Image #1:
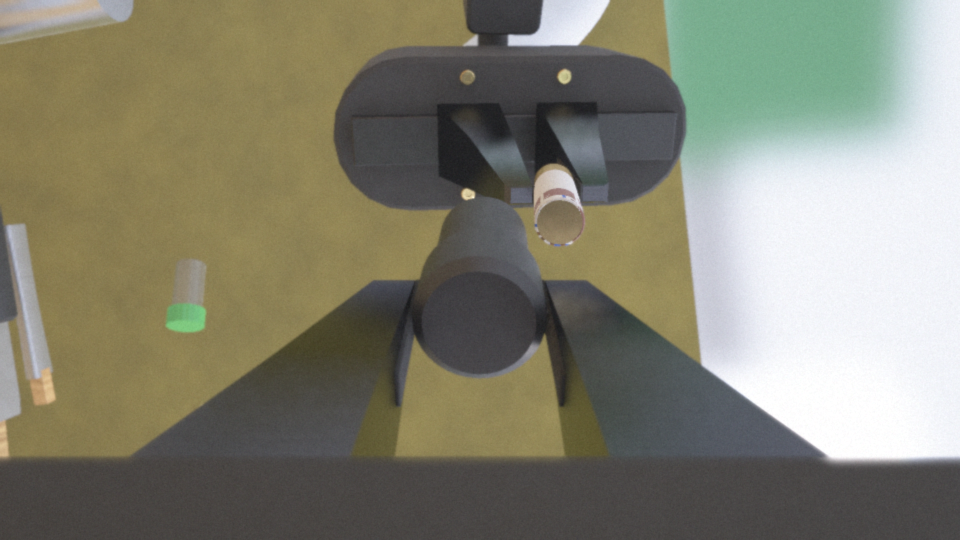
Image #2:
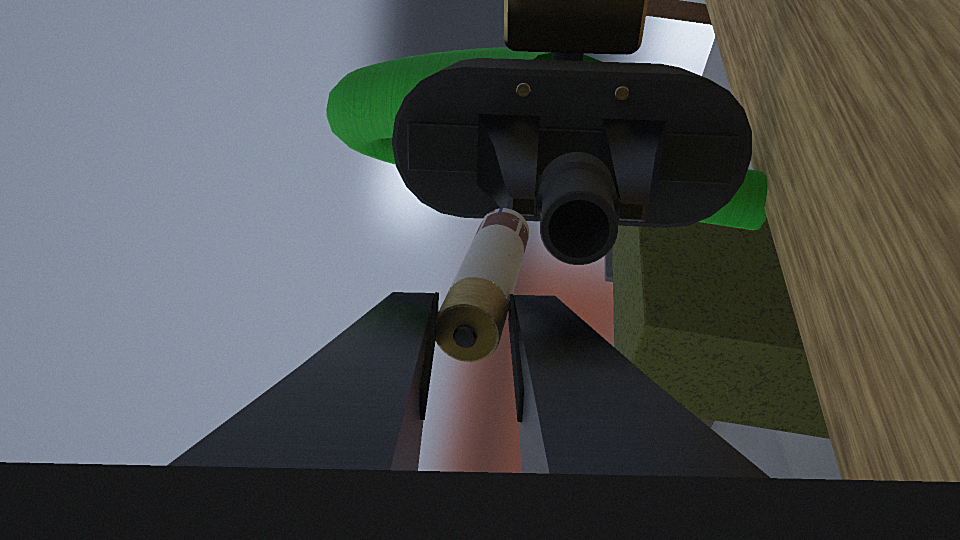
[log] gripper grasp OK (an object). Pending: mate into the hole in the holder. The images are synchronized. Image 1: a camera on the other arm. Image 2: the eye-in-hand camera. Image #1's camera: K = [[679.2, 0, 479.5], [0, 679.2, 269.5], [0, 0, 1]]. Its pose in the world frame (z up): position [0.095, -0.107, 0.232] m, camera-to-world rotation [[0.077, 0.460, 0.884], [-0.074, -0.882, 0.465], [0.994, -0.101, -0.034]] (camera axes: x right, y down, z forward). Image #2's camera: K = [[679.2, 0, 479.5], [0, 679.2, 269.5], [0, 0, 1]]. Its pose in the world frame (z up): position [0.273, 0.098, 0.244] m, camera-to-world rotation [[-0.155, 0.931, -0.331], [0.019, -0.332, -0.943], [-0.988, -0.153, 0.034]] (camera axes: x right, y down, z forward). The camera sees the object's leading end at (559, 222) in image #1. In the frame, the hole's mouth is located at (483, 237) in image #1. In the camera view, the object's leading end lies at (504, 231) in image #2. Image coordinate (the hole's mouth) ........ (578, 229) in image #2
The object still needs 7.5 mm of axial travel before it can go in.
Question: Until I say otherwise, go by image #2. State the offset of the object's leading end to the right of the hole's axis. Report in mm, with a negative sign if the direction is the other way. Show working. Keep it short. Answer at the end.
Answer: Leading end at (504, 231), hole at (578, 229)
Gap along the axis ≈ 7.5 mm
Pushed straight in, it lands at (507, 221)
Its miss has a component of 71.9 px to the left
Scale that way ≈ 4.56 px/mm
Offset = 71.9 / 4.56 = 15.8 mm
So: -15.8

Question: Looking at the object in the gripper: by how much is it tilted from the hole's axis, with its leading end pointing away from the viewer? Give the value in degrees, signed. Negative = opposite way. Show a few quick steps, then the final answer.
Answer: If it were straight, the object would be seen about 18° from end-on
It's seen about 22° from end-on
Its back end leans 22 - 18 = 4° away from the viewer, so its leading end points toward the viewer
So: -4

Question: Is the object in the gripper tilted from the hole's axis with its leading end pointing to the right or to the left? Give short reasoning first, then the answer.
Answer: Leading end at (504, 231)
30 mm back along its center line: (481, 293)
If it were straight, that would be at (490, 283)
The difference has a component of 8.8 px to the left
At about 5.85 px/mm, that's 8.8 / 5.85 = 1.5 mm
Its back end leans asin(1.5 / 30) = 3° that way, so its leading end points to the right
So: right
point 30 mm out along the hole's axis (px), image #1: (485, 196)
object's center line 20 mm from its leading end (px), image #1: (556, 202)
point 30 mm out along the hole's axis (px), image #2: (582, 278)
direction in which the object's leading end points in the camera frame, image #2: [0.17, -0.41, 0.90]
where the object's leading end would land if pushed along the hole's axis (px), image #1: (562, 234)
